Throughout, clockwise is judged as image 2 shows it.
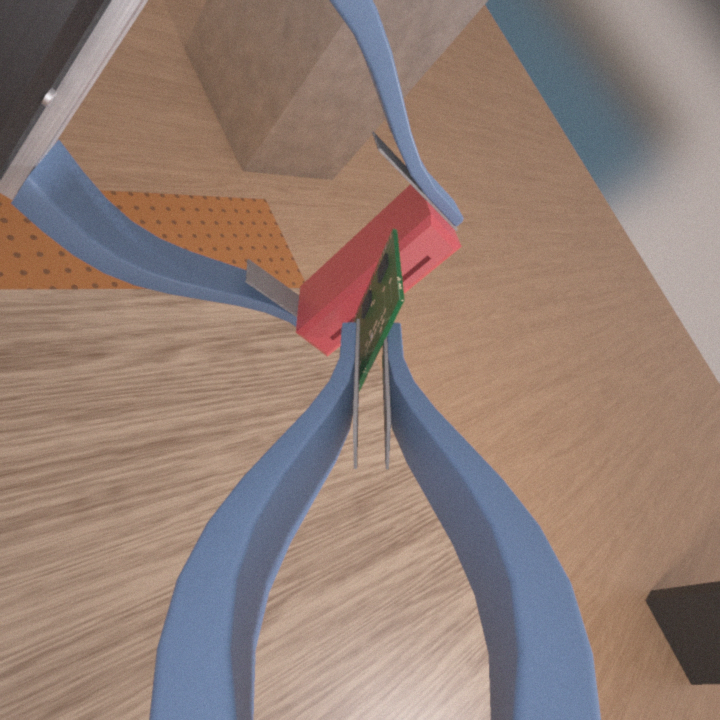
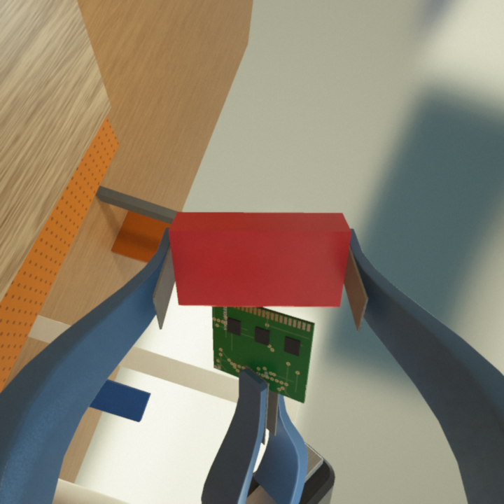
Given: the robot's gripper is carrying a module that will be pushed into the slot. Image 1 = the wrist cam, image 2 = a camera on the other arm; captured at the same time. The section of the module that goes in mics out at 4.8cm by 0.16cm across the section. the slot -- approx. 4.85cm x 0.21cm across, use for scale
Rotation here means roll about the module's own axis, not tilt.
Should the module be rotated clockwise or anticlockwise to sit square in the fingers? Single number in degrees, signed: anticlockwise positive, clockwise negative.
-21
